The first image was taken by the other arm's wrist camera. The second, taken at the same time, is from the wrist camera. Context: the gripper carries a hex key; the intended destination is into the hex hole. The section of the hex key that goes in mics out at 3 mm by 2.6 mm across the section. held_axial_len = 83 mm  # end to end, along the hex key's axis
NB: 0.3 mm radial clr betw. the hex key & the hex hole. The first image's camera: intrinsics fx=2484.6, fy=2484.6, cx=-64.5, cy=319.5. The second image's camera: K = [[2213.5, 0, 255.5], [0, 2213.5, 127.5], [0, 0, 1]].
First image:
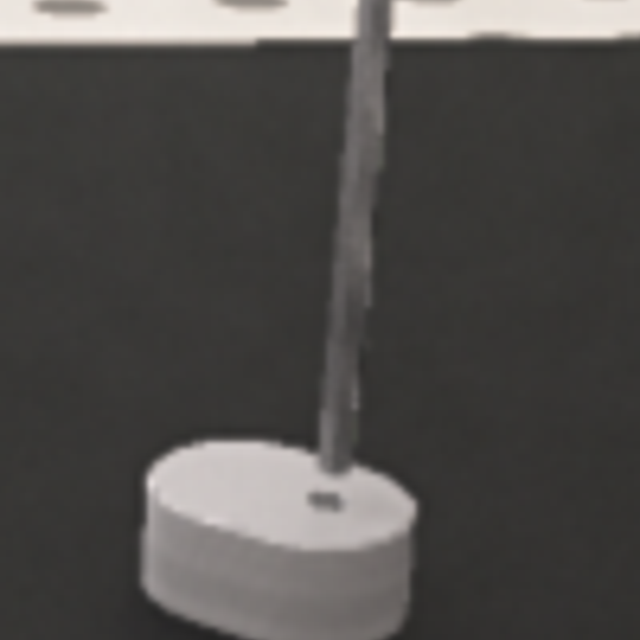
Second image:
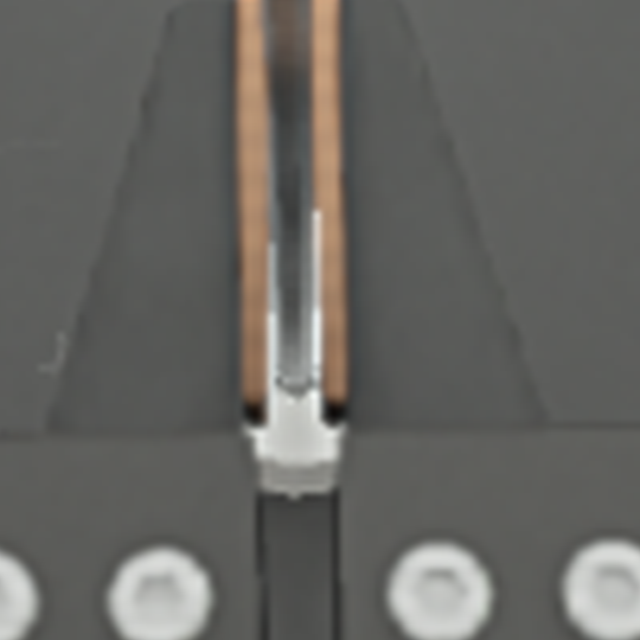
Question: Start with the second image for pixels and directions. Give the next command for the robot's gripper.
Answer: Turn the hex key 14.8° clockwise, as seen from its top. Then slide it straight in.

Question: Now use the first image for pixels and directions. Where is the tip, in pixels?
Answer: (333, 470)

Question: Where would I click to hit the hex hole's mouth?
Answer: (329, 500)

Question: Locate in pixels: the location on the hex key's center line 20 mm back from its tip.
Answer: (354, 243)

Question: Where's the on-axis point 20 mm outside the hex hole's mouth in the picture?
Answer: (349, 276)

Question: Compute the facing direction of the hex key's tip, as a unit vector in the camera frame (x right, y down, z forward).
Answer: [-0.02, 0.93, 0.37]

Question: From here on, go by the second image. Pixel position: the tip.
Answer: (294, 369)

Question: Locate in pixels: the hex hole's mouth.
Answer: (297, 379)

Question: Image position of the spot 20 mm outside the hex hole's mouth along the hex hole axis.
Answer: (295, 295)

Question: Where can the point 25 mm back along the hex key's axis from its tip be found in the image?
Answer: (291, 258)

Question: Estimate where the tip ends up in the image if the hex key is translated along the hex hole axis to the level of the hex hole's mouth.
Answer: (294, 381)

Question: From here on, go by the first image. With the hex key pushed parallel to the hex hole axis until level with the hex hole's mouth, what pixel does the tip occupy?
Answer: (330, 502)
